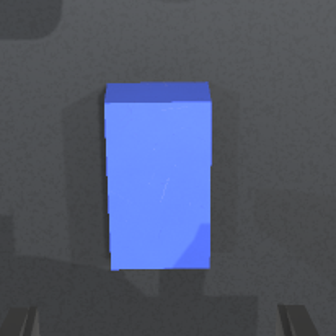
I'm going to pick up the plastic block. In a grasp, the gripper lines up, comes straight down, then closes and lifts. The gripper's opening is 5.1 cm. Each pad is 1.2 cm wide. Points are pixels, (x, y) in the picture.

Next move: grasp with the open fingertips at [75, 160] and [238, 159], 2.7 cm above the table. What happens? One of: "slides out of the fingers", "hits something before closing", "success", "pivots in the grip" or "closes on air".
closes on air
